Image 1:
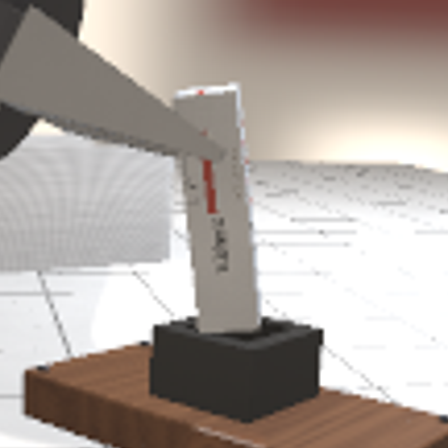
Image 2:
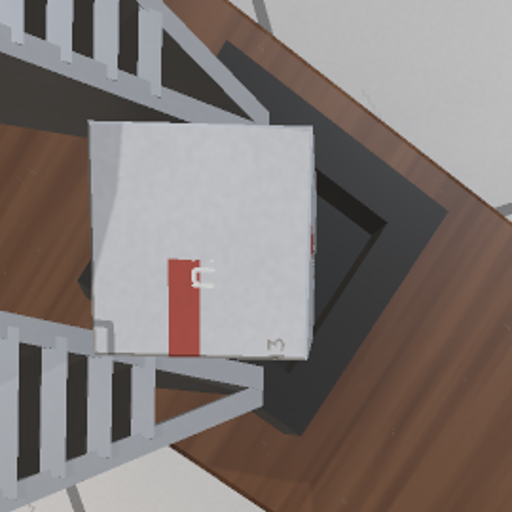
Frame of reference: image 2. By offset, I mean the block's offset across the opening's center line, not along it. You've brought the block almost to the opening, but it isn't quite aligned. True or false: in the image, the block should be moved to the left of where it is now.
False

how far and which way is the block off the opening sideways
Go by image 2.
2.5 mm left

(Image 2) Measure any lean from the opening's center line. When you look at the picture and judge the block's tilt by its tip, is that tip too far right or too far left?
The tip is too far right.

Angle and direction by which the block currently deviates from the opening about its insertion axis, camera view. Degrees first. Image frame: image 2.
32.9° counterclockwise

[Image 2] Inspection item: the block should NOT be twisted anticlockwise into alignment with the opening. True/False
True

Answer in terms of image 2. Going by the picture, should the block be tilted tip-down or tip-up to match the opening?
tip-down

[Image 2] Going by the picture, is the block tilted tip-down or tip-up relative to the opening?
tip-up

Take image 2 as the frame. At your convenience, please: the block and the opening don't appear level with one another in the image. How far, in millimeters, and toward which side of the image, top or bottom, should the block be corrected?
Toward the top, 3.4 mm
